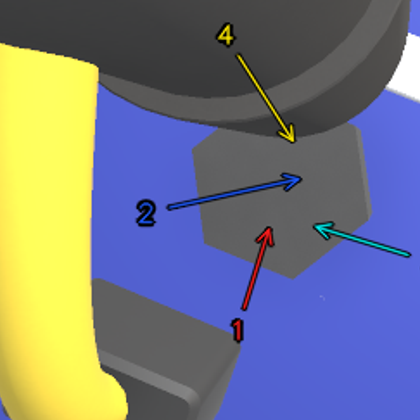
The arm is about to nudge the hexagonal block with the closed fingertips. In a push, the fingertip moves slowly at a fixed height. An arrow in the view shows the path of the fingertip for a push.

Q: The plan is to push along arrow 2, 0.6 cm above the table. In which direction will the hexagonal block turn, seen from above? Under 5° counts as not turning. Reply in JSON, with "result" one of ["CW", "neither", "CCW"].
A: {"result": "neither"}
